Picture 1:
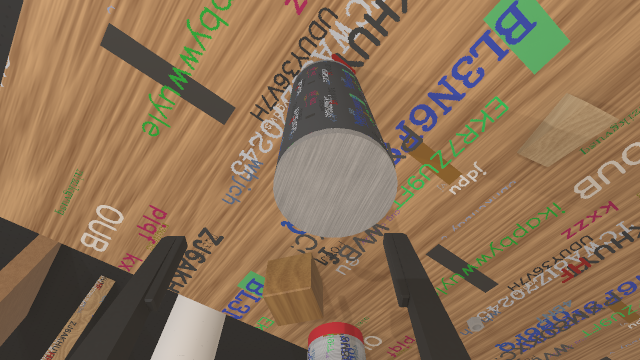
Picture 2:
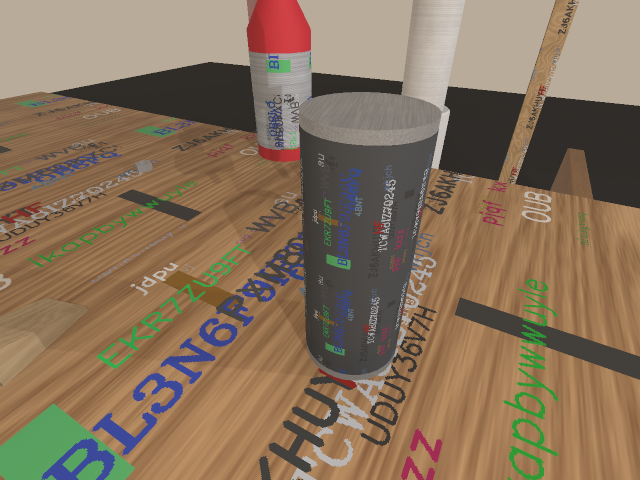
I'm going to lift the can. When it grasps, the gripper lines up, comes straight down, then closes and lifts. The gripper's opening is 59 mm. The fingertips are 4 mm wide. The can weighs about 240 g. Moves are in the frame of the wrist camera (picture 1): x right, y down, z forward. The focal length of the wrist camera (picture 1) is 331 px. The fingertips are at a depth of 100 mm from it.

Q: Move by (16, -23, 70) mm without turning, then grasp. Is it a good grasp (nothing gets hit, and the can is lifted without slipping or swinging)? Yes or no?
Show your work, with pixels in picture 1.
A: Open fingertips: (274, 170) and (389, 168)
Their height above the table: 105 mm
Way in: clear.
The fingers overlap it by 29 mm from their tips.
Width at the pads: 51 mm
Once gripped, the pads press on it about 10° from head-on.
Weight: about 240 g
Center of mass: (329, 129), 7 mm horizontally from the middle of where it's gripped
The pads can hold that.
Answer: Yes
